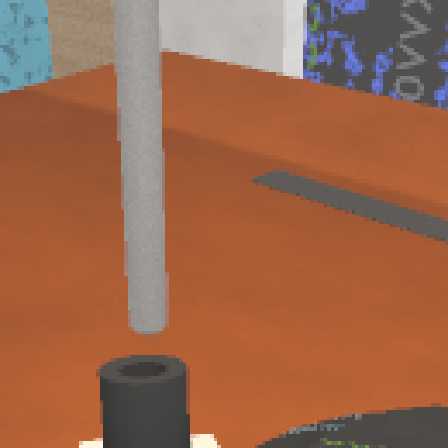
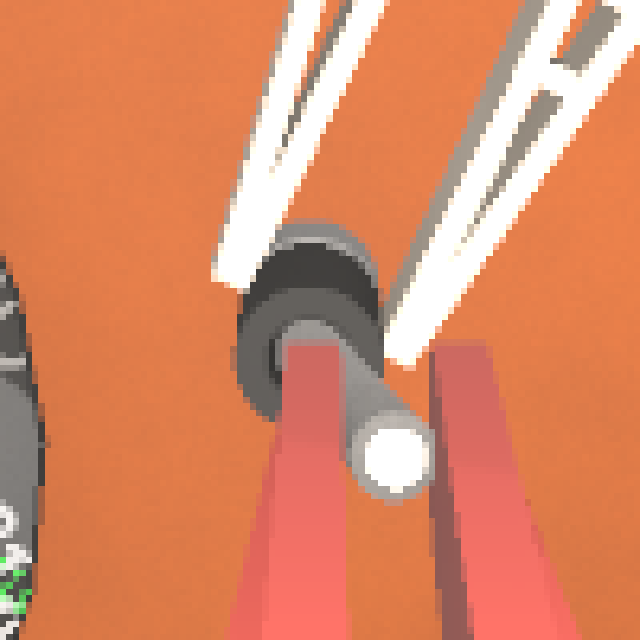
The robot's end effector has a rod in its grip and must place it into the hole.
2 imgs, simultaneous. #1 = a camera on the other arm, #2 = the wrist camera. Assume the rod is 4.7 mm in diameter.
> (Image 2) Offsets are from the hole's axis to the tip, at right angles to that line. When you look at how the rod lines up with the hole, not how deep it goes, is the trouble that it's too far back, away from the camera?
No
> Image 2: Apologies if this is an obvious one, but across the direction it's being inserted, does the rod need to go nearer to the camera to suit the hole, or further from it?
further
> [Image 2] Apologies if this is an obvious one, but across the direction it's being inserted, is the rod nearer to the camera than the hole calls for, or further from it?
nearer
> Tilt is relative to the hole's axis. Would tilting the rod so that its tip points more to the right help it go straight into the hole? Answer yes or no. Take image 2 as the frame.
yes
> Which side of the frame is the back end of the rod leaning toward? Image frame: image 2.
Right
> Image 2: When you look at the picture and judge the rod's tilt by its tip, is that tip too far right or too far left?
The tip is too far left.
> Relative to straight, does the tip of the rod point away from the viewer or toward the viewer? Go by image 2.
away
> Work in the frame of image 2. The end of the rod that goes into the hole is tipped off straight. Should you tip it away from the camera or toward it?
toward
